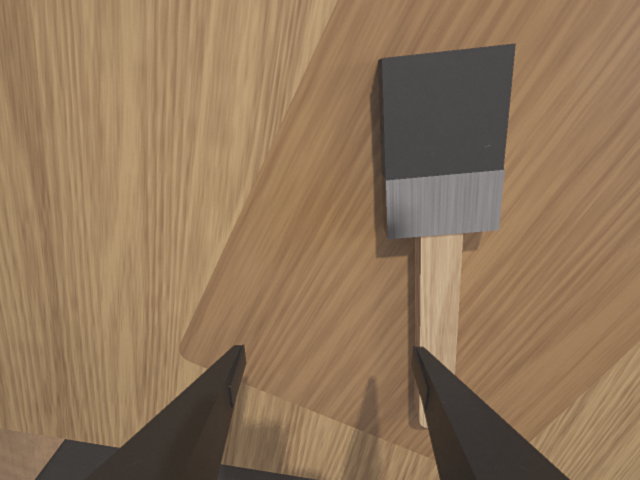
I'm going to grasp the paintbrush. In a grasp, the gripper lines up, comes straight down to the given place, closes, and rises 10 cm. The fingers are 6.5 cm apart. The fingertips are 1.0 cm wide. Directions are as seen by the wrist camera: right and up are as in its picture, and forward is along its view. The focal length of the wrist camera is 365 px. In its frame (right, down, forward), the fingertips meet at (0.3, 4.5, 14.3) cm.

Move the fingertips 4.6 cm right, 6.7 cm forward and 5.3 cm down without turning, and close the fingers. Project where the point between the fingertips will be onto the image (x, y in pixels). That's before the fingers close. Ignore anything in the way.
(405, 410)

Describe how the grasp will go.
It's held firmly, and lifts cleanly.

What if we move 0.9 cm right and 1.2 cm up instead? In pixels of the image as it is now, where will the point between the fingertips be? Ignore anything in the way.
(352, 324)

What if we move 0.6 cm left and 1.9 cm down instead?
(312, 403)

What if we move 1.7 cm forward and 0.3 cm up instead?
(327, 335)

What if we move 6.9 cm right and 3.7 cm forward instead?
(467, 330)
